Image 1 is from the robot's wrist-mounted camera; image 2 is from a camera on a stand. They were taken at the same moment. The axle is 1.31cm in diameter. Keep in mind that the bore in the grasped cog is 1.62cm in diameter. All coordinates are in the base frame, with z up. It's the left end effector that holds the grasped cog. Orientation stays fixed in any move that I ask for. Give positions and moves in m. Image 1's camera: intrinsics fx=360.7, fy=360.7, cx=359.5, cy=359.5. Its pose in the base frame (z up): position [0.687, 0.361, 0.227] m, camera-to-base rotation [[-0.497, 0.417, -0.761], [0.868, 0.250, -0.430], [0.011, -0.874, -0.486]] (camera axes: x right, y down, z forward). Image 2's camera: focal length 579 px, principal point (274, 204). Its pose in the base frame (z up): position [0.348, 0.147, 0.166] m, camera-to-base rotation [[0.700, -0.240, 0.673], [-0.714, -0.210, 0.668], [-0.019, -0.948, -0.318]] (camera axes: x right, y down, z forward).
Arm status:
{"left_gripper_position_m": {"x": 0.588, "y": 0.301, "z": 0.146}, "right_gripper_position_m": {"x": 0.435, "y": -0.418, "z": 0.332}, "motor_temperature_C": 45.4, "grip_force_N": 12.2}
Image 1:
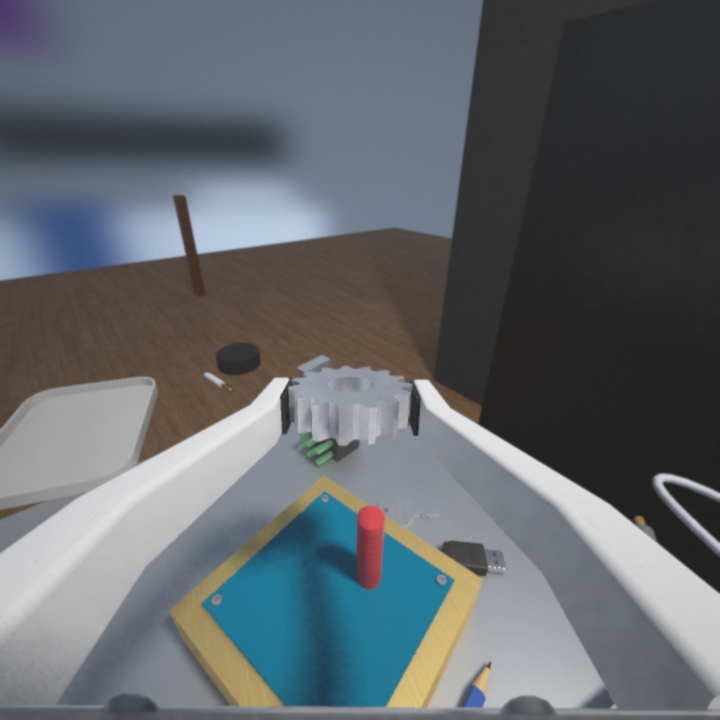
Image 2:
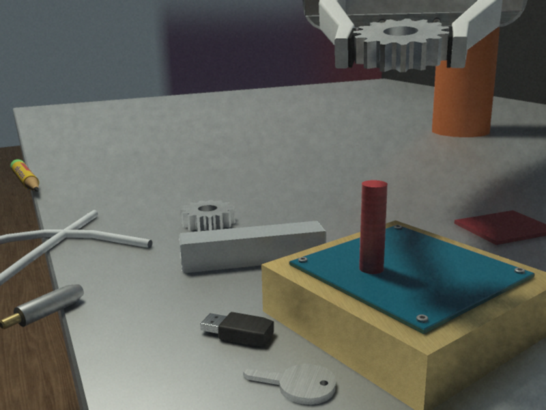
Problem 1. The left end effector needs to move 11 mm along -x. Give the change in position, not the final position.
{"x": -0.011, "y": 0.000, "z": 0.000}
